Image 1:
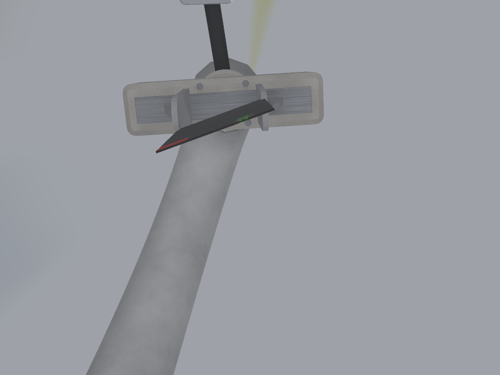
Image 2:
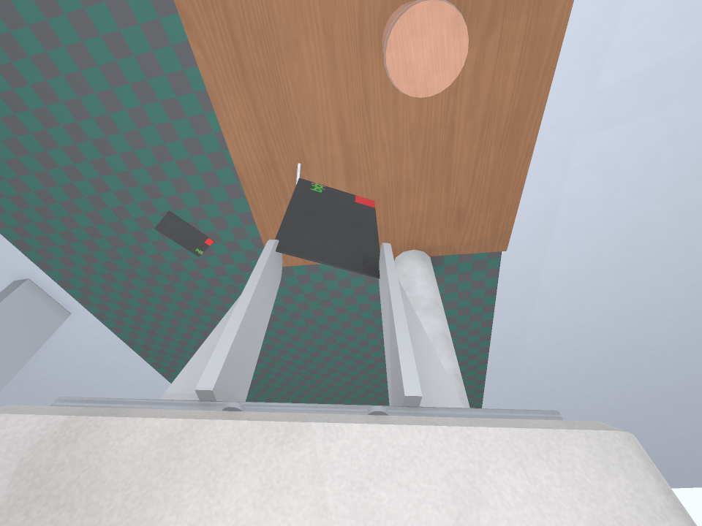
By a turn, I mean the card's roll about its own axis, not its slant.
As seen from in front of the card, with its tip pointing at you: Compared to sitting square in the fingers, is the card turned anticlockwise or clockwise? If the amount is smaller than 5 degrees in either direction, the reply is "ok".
Anticlockwise

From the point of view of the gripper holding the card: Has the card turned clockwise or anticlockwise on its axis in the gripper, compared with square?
Clockwise

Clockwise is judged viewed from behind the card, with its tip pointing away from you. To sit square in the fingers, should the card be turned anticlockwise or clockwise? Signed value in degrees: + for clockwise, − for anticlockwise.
-16

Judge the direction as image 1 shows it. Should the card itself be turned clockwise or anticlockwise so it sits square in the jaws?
Clockwise
